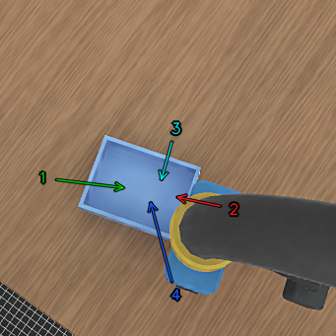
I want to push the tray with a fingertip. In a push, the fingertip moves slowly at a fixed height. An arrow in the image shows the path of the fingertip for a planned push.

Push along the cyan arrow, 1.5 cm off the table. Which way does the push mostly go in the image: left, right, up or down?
down

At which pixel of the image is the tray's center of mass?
[140, 189]

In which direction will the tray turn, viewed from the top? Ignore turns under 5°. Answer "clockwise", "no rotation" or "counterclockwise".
clockwise
